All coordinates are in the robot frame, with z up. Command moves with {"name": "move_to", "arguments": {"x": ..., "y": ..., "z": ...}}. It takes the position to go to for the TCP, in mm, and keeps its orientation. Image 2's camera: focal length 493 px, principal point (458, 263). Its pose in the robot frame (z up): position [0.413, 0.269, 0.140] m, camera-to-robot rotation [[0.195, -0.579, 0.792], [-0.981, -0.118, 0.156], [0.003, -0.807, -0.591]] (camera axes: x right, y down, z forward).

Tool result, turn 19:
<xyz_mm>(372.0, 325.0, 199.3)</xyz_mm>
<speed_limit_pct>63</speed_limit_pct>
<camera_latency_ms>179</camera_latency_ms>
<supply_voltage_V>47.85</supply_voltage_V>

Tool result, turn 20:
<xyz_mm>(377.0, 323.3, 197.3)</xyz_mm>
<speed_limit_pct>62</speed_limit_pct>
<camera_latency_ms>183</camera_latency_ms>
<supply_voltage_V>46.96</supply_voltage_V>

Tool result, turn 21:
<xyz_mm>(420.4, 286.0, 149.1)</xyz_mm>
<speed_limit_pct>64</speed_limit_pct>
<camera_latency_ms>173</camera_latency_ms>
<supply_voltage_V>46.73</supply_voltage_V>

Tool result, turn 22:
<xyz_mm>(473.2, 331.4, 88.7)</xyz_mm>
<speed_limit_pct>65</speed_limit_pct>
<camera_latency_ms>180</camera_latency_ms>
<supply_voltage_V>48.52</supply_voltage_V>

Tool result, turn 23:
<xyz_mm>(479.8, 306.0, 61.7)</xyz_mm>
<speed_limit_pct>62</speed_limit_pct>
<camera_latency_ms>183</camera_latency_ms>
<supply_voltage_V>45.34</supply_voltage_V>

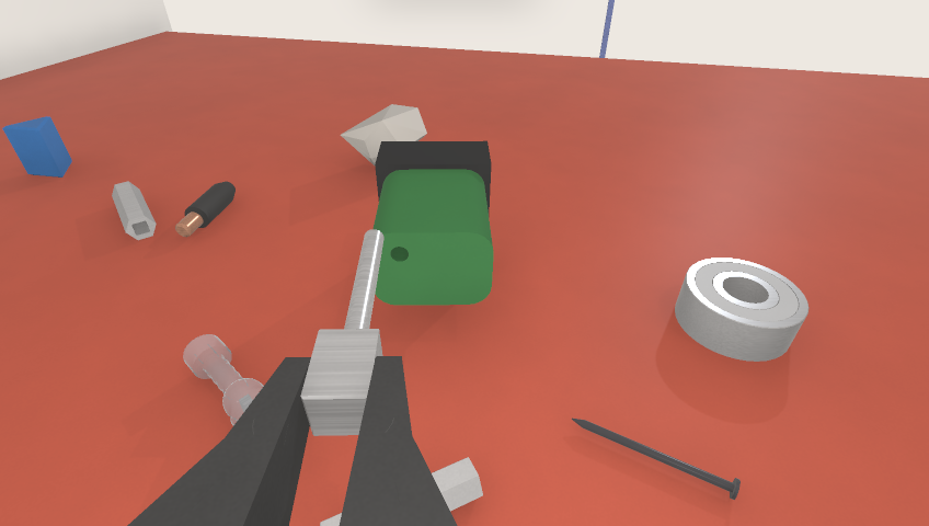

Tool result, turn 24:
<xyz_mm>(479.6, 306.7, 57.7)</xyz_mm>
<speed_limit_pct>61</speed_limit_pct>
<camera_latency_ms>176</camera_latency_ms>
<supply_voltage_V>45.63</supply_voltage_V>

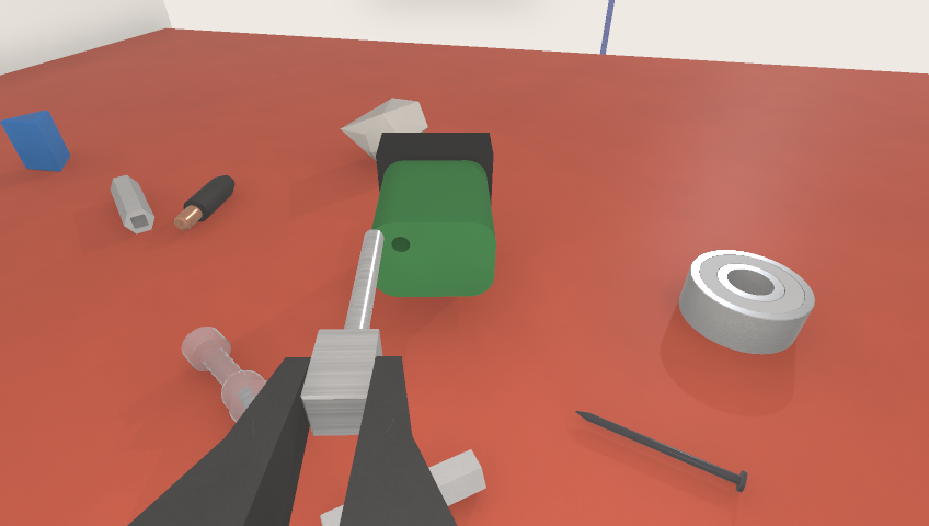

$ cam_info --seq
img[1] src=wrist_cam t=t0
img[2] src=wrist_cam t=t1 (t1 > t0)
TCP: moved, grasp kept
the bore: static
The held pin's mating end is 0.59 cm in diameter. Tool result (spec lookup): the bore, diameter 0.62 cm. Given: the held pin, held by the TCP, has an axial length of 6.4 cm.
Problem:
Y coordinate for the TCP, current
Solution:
306.7 mm
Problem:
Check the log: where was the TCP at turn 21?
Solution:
(420.4, 286.0, 149.1)
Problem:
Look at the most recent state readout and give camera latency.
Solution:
176 ms
